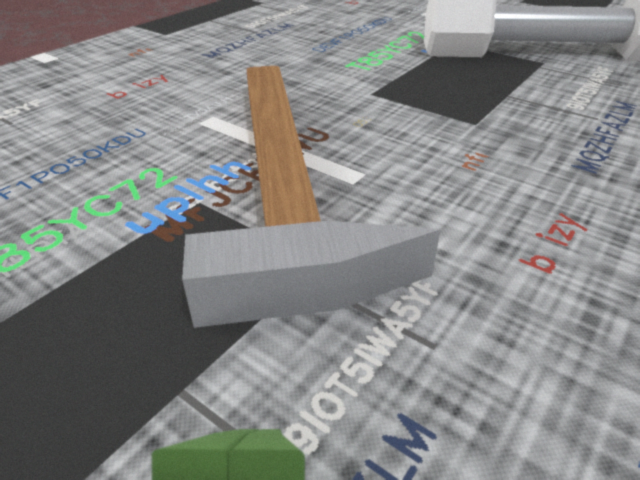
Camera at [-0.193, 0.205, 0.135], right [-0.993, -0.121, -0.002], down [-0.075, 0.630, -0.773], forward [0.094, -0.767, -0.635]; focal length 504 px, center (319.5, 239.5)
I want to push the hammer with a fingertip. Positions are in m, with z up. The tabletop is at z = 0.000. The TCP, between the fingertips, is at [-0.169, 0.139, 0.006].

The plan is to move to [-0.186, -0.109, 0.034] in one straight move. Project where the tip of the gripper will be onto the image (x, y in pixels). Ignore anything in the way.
[370, 41]

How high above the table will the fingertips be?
0.034 m

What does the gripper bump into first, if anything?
The hammer

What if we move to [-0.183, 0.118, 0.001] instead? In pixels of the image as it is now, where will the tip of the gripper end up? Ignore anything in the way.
[322, 398]
